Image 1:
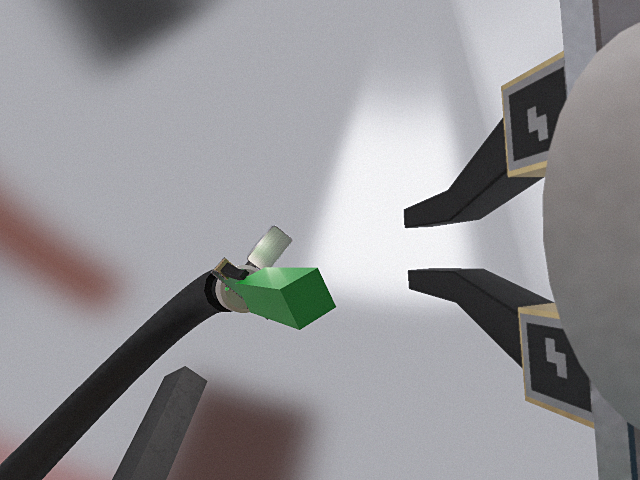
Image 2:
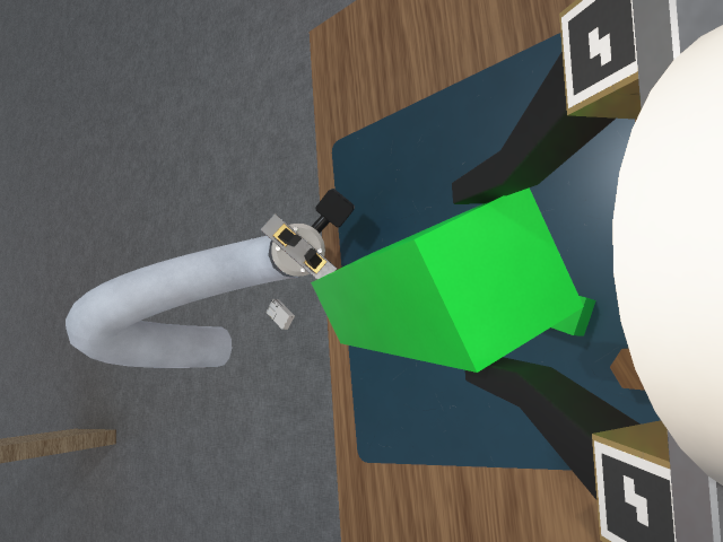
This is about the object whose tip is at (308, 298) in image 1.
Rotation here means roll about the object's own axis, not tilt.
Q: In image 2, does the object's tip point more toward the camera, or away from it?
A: away

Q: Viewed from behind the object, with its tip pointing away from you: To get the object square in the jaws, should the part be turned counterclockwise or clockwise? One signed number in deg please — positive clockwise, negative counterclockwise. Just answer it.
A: +22

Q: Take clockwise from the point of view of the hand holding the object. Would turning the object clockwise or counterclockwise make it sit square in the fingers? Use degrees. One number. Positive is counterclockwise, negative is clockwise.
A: -22

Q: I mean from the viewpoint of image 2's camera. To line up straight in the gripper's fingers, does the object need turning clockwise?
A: yes
